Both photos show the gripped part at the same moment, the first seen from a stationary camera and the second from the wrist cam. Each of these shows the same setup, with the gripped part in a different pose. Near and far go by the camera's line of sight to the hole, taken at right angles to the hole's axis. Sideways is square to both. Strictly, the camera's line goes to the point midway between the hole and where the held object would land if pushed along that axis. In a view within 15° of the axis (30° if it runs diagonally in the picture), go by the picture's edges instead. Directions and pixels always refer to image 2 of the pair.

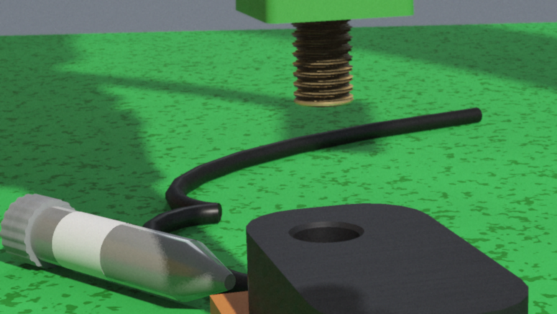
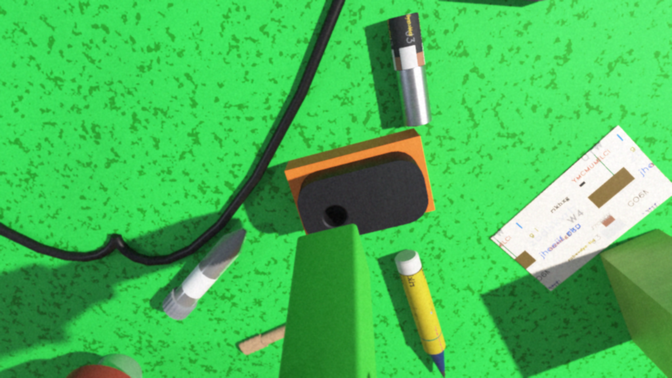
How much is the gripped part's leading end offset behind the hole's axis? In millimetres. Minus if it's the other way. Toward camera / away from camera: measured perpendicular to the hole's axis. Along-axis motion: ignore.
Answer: 0.0
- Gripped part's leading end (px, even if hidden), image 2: [334, 238]
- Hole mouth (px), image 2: [335, 216]
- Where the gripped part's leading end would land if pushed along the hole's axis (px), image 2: [335, 216]

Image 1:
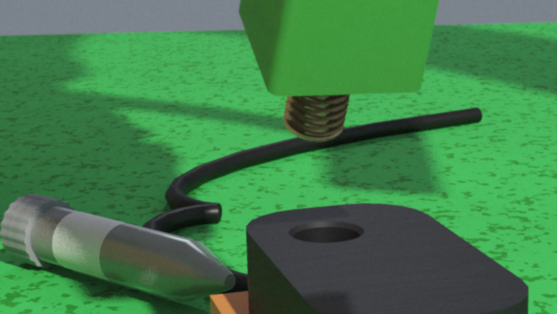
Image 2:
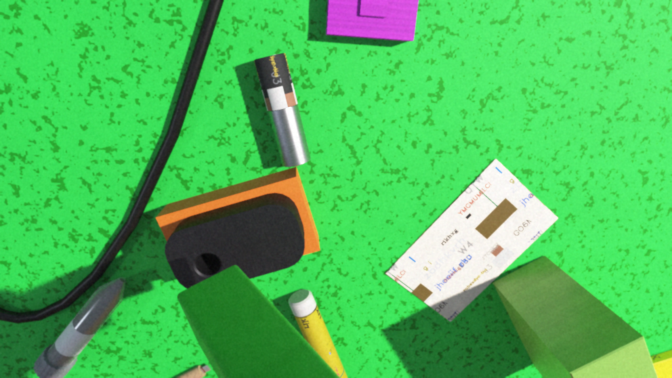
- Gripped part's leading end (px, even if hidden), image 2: [209, 292]
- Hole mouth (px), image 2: [207, 265]
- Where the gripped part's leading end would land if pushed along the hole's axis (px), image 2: [218, 268]

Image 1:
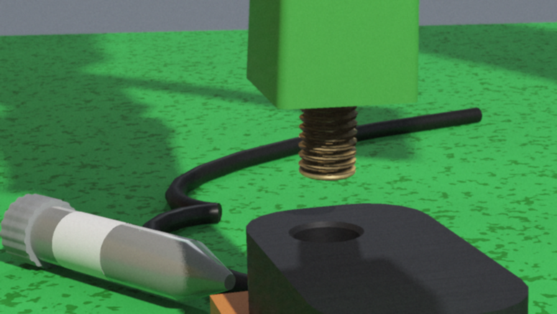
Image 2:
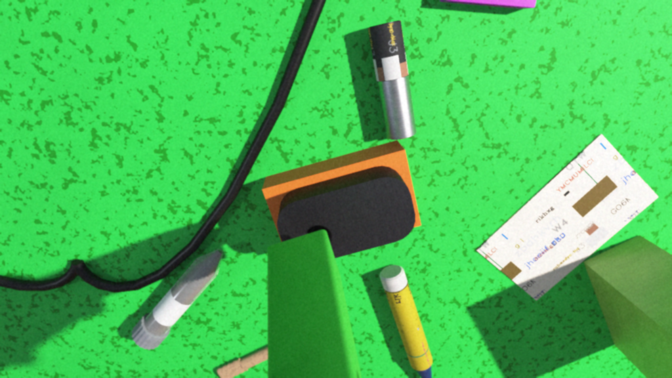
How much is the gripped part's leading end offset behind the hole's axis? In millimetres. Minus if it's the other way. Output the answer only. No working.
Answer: -0.3
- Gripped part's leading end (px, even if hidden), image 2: [303, 246]
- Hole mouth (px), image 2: [317, 237]
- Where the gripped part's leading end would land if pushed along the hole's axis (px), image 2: [303, 237]

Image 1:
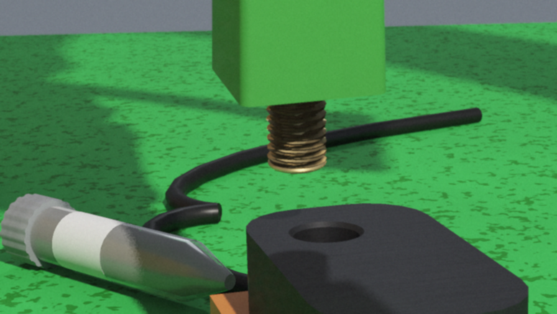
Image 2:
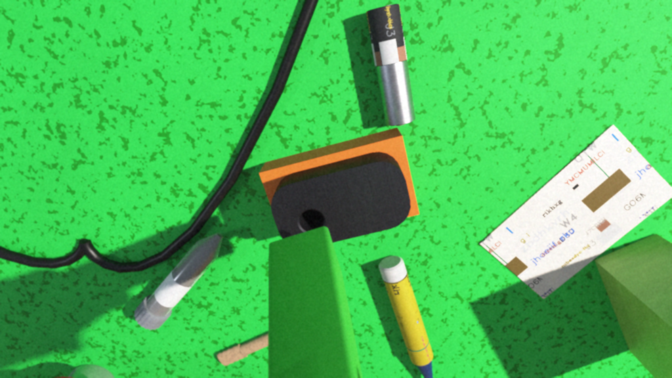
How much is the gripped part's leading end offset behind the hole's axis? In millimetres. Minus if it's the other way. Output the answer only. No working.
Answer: 4.9
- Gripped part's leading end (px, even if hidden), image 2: [304, 243]
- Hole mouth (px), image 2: [311, 221]
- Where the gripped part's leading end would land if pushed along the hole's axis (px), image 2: [306, 231]
